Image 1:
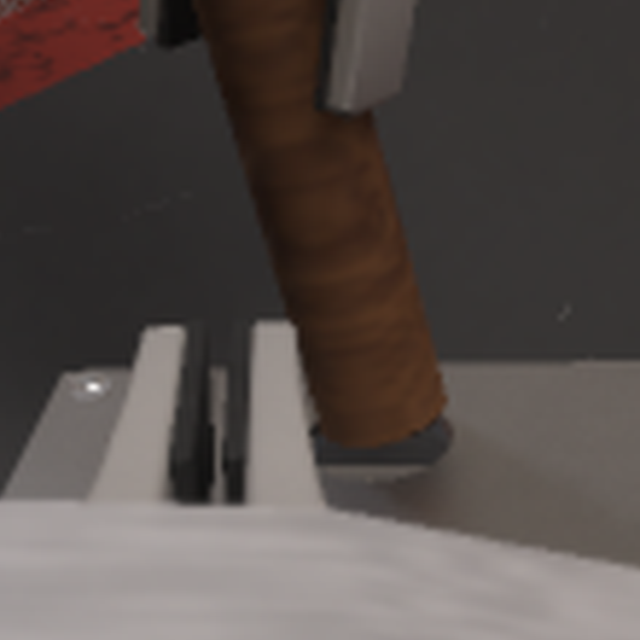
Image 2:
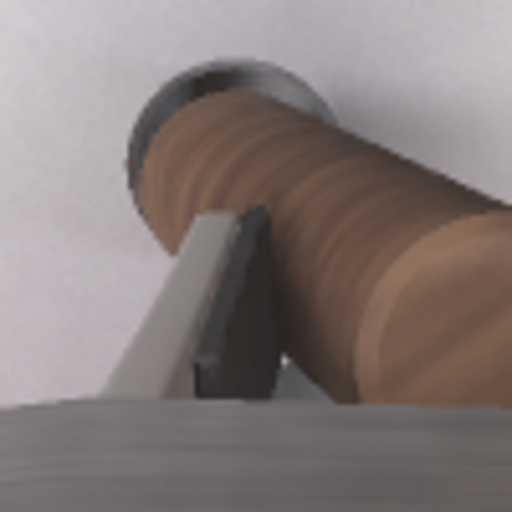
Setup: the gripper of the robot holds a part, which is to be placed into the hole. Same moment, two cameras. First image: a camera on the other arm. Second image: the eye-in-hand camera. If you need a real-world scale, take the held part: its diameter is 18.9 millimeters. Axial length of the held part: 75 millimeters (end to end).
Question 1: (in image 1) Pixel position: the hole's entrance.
(378, 438)
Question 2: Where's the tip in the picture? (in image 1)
(385, 419)
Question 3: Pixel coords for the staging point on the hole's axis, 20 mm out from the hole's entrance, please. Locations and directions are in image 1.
(365, 319)
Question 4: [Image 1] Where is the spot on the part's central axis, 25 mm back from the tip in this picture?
(342, 264)
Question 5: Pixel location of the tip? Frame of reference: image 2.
(234, 183)
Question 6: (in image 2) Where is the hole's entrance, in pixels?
(238, 165)
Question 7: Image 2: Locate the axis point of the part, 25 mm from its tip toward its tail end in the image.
(300, 226)
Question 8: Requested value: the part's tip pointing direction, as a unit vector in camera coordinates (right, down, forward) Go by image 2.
[-0.44, -0.16, 0.88]
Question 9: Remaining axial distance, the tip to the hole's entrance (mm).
2.7 mm
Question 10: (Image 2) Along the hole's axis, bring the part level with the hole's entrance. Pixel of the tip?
(233, 178)
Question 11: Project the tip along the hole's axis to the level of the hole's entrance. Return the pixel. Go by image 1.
(387, 434)
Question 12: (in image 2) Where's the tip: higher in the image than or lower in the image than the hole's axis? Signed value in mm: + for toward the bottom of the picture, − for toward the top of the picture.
1.4
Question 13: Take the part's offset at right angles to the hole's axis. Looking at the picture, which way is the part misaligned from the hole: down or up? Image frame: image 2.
Down
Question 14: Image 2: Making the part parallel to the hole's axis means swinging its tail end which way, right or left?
Left
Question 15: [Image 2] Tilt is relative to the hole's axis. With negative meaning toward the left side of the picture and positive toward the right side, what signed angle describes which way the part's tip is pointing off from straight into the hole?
-11°
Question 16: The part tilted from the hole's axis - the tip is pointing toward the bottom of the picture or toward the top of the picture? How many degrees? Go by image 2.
0°
